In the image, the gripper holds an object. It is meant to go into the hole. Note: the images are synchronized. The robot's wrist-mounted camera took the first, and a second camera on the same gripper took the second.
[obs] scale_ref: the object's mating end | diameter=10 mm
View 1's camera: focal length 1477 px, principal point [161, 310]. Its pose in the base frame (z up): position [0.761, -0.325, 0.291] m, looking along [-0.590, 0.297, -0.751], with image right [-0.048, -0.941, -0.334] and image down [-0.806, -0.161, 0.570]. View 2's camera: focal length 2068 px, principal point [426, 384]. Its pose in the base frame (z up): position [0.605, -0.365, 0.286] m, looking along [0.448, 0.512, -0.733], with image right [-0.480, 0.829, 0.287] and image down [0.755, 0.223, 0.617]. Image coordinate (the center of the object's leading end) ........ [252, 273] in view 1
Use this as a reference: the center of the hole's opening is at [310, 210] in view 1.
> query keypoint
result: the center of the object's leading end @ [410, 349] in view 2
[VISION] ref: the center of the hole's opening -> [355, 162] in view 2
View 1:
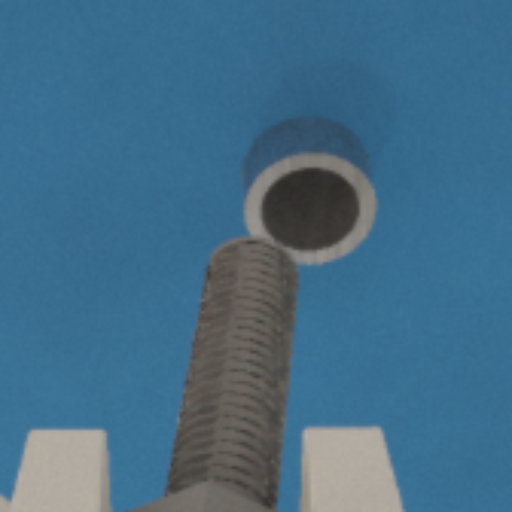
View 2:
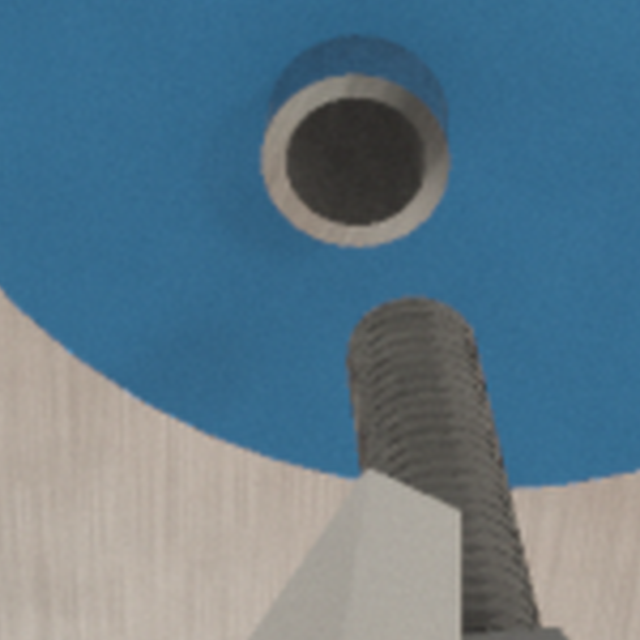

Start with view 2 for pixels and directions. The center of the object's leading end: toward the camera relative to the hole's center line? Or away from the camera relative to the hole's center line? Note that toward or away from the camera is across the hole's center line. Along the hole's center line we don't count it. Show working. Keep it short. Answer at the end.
View 2: tip at [410, 349], hole at [355, 162]
View 1: tip at [252, 273], hole at [310, 210]
Let g be the gap along the axis, d the offset away from view 2's camera, and s the offset to the right in view 2
s ≈ 4.6 mm
In view 2 it looks 13.6 mm out along the axis: 0.42 g + 0.91 d - 0.03 s = 13.6
In view 1 it looks 5.7 mm out along the axis: 0.54 g - 0.79 d + 0.29 s = 5.7
Solving: g = 18.0 mm, d = 6.8 mm
Answer: away

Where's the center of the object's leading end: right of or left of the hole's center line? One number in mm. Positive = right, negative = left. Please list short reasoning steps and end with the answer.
Tip at [410, 349], hole at [355, 162]
Gap along the axis ≈ 18.1 mm
Pushed straight in, it lands at [410, 239]
Its miss has a component of 56.3 px right
Scale that way ≈ 12.26 px/mm
Offset = 56.3 / 12.26 = 4.6 mm
Answer: 4.6

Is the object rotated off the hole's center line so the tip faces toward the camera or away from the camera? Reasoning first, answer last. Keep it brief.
If it were straight, the object would be seen about 30° from end-on
It's seen about 34° from end-on
Its back end leans 34 - 30 = 4° away from the camera, so its tip points toward the camera
Answer: toward

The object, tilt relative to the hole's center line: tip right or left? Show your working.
Tip at [410, 349]
30 mm back along its center line: [457, 607]
If it were straight, that would be at [410, 588]
The difference has a component of 48.2 px right
At about 15.92 px/mm, that's 48.2 / 15.92 = 3.0 mm
Its back end leans asin(3.0 / 30) = 6° that way, so its tip points left
Answer: left

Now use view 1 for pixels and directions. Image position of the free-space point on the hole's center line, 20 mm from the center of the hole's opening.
[322, 312]

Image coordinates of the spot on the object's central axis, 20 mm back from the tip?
[235, 394]

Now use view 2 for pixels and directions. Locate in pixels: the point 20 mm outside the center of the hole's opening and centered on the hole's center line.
[349, 279]

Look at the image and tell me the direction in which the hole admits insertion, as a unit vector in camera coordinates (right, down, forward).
[-0.01, -0.51, 0.86]

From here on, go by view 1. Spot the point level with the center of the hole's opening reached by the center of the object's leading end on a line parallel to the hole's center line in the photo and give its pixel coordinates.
[247, 182]
